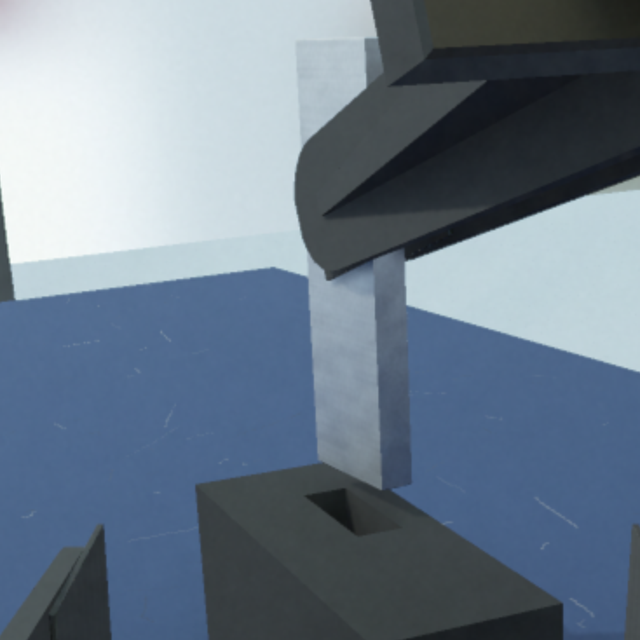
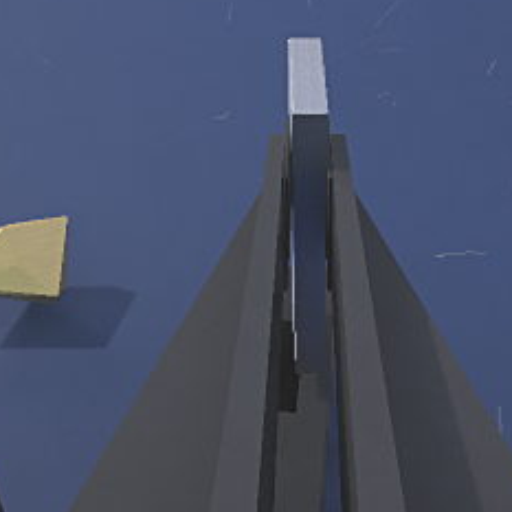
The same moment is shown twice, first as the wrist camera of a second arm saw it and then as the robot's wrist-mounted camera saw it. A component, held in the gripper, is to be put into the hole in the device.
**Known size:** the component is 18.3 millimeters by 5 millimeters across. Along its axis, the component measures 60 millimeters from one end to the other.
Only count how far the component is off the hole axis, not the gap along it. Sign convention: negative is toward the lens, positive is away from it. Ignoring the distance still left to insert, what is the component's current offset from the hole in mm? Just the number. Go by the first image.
6.0

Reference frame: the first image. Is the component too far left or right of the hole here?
right
